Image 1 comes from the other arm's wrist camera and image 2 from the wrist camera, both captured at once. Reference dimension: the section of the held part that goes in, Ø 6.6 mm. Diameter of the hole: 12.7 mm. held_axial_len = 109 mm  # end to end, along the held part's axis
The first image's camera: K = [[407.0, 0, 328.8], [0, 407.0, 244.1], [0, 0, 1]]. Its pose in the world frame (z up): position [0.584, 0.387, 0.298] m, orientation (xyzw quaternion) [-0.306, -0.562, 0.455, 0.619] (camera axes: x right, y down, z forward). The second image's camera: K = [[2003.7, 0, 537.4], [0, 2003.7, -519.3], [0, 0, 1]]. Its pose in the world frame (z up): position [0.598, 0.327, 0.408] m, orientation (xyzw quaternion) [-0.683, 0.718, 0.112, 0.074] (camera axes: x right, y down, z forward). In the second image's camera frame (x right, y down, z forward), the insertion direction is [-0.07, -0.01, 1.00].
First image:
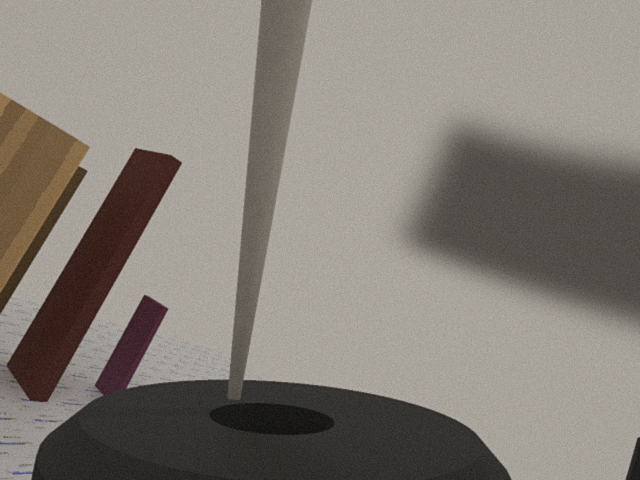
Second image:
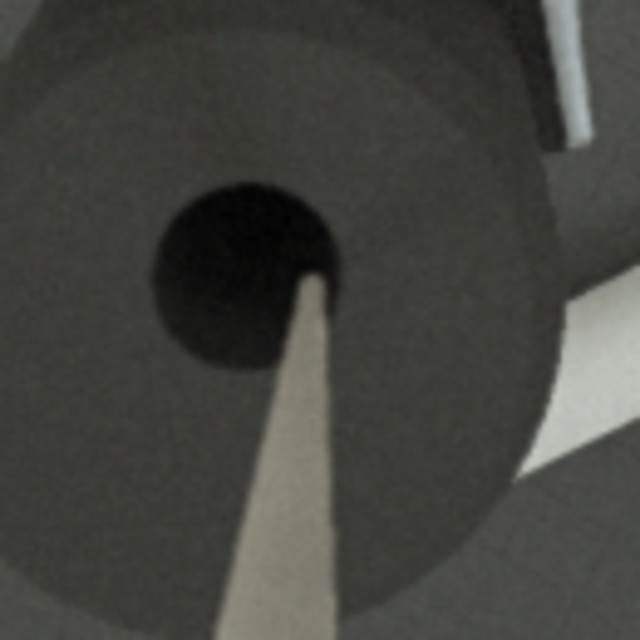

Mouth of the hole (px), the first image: (272, 416)
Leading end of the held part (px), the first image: (233, 398)
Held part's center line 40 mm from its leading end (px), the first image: (279, 56)
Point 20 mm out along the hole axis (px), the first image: (294, 226)
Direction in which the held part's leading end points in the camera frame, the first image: [-0.10, 0.98, -0.19]
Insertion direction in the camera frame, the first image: [-0.09, 0.98, -0.18]
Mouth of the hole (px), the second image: (246, 277)
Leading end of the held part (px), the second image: (312, 285)
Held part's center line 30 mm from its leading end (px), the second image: (287, 530)
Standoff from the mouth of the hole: 1 mm
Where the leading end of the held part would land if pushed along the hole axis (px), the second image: (313, 277)
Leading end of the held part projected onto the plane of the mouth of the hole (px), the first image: (232, 411)
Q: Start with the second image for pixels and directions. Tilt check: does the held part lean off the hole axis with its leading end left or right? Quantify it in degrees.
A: 0 degrees
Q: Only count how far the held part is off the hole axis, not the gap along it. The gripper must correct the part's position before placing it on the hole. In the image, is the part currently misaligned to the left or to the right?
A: To the right
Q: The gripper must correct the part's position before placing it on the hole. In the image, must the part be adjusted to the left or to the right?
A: To the left
